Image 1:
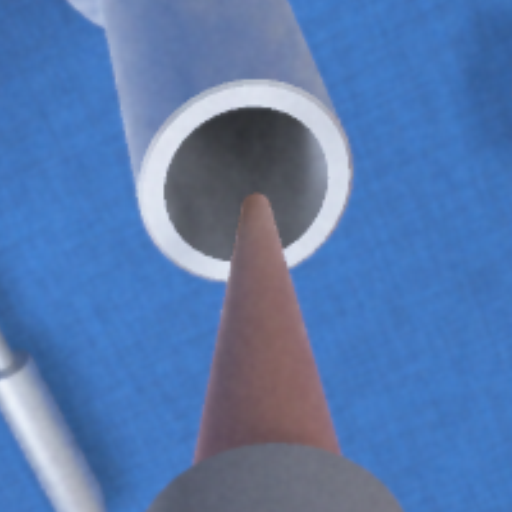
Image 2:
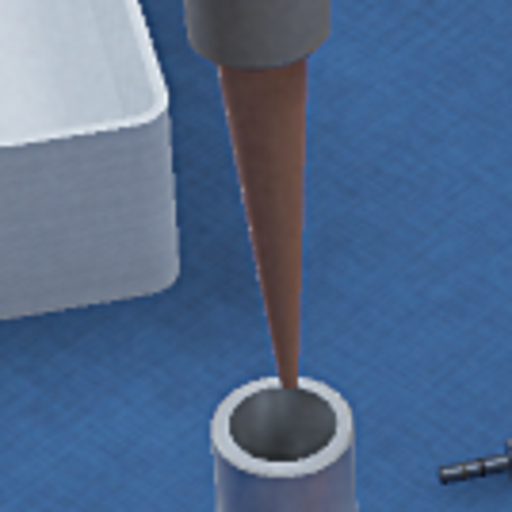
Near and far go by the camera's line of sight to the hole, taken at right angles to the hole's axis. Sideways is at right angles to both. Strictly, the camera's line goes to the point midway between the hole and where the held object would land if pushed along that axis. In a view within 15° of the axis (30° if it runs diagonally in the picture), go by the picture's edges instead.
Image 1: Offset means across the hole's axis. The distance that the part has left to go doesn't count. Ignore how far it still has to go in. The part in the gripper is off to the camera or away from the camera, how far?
To the camera, 1 mm.

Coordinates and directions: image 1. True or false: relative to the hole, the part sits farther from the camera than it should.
False

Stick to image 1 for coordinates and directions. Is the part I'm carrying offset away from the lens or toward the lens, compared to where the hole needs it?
It's offset toward the lens.

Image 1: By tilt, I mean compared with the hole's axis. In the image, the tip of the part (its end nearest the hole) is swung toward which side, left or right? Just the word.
right

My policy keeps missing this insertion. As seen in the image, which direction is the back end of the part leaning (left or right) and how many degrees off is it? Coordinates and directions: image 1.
Left, 6 degrees
